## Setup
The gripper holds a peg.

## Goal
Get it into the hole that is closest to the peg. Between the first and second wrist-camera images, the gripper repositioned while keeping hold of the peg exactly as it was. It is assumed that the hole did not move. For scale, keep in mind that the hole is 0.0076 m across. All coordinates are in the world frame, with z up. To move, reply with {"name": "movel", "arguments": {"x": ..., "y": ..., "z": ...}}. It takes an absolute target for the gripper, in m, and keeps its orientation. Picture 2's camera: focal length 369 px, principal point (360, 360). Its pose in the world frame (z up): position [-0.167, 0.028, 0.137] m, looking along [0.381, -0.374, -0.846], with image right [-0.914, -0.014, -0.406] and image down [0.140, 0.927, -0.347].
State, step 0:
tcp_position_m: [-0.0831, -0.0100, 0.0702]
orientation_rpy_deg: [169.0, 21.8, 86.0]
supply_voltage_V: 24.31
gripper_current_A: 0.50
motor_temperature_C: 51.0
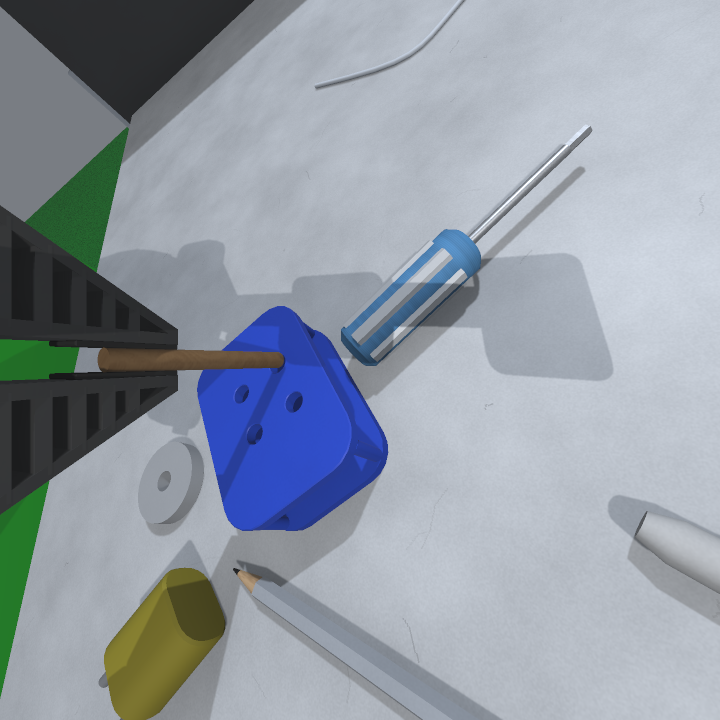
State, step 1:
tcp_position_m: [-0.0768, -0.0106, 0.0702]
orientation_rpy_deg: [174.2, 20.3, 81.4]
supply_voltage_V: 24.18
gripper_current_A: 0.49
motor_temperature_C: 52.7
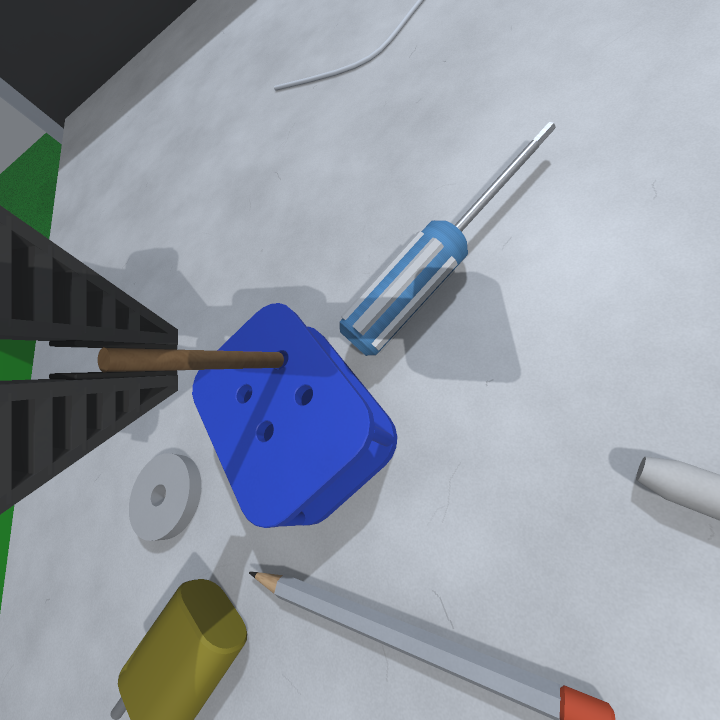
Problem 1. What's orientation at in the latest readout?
[174.2, 20.3, 81.4]
